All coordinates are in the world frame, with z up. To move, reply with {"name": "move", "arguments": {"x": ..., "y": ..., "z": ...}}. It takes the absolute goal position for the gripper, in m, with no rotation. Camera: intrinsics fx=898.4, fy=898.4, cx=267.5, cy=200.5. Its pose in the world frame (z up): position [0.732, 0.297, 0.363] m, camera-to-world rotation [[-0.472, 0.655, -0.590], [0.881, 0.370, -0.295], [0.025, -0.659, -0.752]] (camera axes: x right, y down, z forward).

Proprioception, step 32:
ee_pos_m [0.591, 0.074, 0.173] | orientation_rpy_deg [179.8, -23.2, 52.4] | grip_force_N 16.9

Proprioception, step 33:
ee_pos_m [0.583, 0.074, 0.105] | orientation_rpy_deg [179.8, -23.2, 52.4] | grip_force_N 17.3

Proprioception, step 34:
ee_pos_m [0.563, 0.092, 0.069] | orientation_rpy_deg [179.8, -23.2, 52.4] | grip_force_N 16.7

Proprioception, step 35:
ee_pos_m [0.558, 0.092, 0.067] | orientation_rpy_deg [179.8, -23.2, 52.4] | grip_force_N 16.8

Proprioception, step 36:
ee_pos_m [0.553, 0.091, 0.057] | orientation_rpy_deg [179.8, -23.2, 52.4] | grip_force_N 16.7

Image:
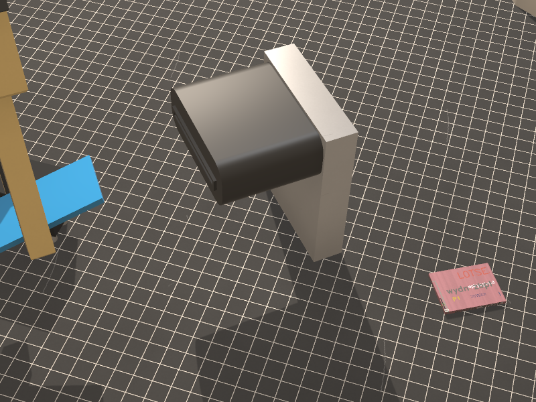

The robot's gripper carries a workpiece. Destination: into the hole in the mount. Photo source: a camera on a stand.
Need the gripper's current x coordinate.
0.553
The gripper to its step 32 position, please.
{"name": "move", "arguments": {"x": 0.591, "y": 0.074, "z": 0.173}}
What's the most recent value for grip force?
16.7 N
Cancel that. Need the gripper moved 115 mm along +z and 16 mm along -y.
{"name": "move", "arguments": {"x": 0.553, "y": 0.075, "z": 0.172}}
